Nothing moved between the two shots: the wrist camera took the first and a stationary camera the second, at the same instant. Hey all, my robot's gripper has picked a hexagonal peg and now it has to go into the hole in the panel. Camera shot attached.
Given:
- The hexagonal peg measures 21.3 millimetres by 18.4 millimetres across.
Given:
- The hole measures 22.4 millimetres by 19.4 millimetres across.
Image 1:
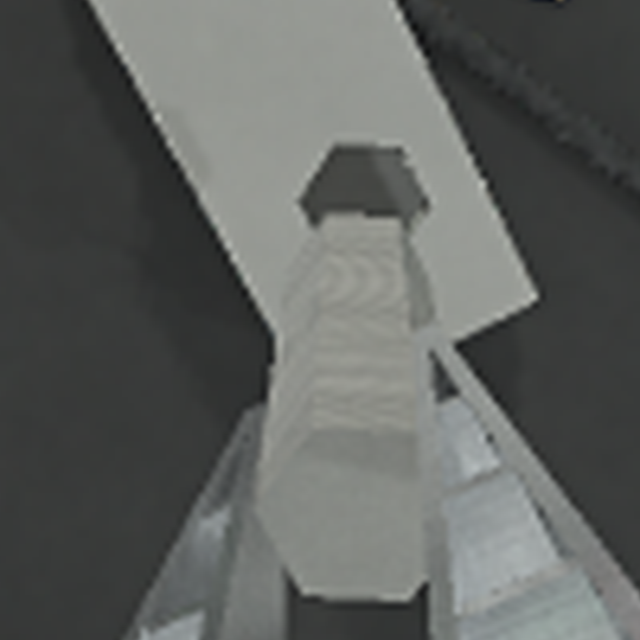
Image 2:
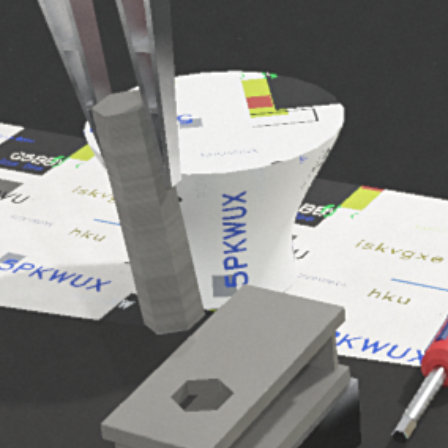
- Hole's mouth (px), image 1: [364, 203]
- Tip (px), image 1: [358, 276]
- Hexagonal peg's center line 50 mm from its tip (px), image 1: [359, 399]
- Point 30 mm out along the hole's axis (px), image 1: [387, 243]
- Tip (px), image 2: [174, 318]
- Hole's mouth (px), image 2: [202, 395]
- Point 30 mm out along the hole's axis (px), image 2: [193, 323]
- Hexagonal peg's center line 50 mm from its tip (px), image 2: [143, 189]
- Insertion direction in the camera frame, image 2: [0.14, 0.86, 0.50]
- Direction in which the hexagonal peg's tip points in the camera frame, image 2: [0.23, 0.87, 0.43]
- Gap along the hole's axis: 31.4 mm
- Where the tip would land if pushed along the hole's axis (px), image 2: [184, 394]
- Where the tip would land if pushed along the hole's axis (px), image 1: [337, 231]

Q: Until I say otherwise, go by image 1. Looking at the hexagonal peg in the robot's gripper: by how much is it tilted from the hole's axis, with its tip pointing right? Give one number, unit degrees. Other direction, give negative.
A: +6

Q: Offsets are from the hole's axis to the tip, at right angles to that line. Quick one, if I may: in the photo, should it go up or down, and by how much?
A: Up, 4.5 mm

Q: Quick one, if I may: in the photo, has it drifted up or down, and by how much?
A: Down, 4.5 mm

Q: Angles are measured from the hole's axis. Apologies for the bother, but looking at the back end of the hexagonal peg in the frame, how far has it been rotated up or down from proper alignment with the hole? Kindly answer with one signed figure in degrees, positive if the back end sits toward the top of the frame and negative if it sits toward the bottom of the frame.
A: -3°

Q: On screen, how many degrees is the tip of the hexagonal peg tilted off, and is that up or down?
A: 3°, up

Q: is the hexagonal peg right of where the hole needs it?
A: no

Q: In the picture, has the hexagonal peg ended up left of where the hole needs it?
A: Yes

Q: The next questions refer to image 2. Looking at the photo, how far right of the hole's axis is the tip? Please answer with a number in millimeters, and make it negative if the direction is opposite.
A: -6.1

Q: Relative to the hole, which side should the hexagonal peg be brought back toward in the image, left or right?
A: Right
